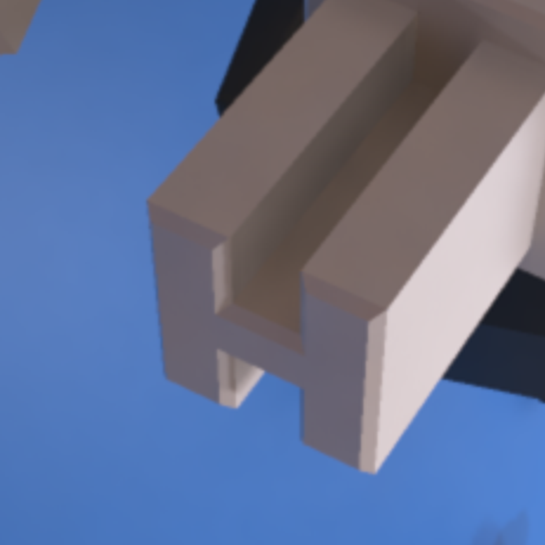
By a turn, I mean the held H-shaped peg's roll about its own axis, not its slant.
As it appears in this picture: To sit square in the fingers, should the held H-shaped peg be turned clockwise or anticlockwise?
Anticlockwise
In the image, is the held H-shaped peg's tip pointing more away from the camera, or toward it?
Toward
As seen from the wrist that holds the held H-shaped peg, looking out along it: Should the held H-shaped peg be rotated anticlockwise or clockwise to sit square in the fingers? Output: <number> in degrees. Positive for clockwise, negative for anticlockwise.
19
